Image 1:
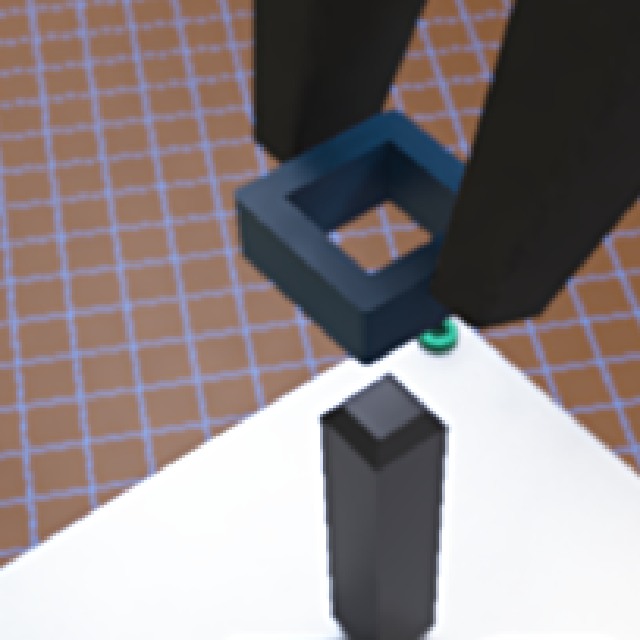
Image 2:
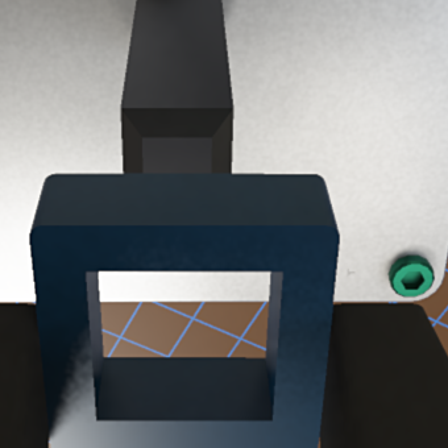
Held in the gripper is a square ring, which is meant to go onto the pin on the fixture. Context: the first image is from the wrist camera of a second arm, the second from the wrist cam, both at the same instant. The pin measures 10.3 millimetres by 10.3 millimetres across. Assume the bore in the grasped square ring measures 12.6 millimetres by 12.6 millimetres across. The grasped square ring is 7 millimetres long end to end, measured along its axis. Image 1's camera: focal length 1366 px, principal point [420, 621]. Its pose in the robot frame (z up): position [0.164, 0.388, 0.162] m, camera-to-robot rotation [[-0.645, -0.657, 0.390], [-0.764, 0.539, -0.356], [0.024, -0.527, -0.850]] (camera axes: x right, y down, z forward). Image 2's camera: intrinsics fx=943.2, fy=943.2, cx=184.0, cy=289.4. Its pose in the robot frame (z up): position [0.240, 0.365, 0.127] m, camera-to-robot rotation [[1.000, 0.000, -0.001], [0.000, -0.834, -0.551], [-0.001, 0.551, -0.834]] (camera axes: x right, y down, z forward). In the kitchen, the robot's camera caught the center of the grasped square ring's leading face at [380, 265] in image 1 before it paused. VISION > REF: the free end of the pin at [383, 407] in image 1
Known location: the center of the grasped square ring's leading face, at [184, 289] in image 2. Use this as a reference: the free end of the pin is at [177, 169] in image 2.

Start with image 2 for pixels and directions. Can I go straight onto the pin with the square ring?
Yes. It's lined up and straight, so push it straight on.

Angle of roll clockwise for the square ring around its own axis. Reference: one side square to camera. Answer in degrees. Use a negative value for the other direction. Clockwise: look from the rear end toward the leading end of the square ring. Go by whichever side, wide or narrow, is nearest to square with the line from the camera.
0
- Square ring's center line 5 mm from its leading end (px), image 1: [380, 224]
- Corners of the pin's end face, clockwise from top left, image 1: [342, 404], [387, 376], [424, 411], [379, 439]
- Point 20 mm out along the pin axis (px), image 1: [383, 269]
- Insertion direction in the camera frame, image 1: [-0.02, 0.53, 0.85]
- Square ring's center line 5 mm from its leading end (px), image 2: [184, 329]
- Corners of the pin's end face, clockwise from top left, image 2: [142, 137], [211, 137], [210, 199], [143, 199]
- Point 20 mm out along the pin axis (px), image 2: [175, 289]
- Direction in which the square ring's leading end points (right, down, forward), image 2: [0.00, -0.55, 0.83]
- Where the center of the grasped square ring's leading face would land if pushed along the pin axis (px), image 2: [184, 170]
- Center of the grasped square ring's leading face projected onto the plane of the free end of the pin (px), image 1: [380, 403]
